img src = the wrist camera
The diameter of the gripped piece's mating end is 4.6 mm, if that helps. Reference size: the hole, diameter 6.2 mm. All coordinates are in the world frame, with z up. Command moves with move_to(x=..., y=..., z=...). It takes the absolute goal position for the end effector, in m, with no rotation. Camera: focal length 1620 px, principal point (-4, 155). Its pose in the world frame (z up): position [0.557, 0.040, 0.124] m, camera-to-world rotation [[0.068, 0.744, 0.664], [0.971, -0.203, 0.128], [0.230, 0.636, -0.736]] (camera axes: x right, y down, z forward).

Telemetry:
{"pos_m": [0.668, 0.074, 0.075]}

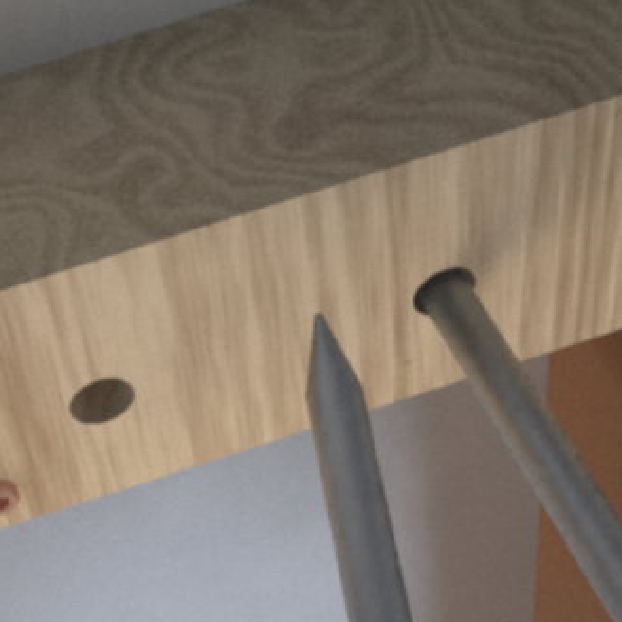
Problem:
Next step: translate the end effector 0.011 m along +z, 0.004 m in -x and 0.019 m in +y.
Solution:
move_to(x=0.664, y=0.093, z=0.086)
